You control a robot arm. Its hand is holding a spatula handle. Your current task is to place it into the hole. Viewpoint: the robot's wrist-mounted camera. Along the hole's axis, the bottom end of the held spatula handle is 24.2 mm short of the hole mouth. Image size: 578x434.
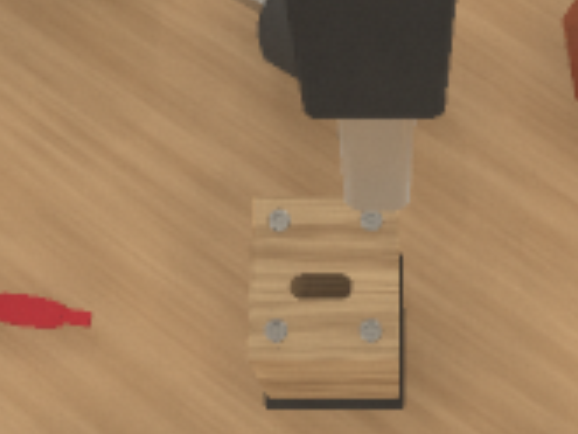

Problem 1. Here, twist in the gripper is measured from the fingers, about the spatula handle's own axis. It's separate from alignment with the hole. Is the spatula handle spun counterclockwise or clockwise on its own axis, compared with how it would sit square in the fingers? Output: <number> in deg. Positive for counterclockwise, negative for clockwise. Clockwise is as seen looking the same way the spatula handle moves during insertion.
0
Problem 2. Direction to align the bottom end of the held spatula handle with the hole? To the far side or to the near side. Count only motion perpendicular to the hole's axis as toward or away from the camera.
Near side
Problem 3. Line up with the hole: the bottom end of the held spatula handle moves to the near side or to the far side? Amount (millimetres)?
Near side, 6.3 mm
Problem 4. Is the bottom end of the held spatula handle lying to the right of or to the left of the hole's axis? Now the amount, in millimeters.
Right, 11.8 mm
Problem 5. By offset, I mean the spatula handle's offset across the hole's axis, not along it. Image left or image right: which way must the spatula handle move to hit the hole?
Image left
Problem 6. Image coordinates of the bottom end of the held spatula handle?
x=377, y=205
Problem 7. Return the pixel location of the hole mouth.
x=321, y=286
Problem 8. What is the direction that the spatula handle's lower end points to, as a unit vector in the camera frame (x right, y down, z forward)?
[-0.01, 0.26, 0.97]
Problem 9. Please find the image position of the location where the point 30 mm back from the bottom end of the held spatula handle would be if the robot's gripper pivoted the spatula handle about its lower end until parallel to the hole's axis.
x=375, y=136
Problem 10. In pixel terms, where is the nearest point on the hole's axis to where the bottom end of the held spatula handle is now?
x=313, y=247
